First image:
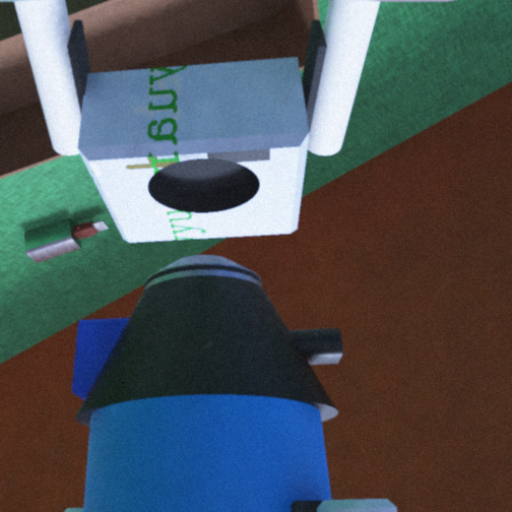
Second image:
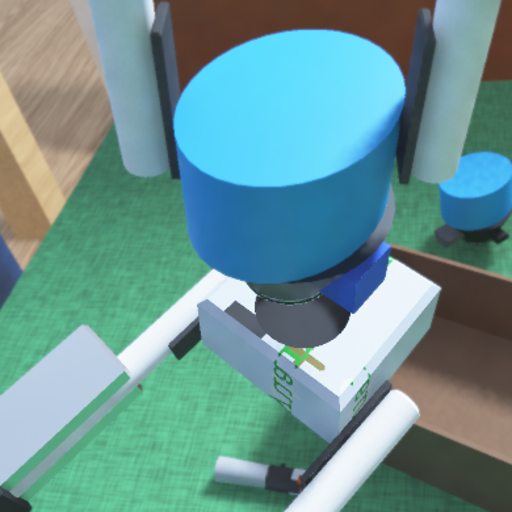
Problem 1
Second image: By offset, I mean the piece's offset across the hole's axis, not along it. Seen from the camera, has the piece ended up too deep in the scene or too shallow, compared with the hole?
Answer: Too shallow
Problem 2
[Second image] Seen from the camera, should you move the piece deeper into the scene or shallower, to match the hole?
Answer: Deeper
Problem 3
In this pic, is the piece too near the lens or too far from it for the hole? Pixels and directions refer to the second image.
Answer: Too near
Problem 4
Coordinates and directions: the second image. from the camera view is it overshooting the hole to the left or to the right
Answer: to the left
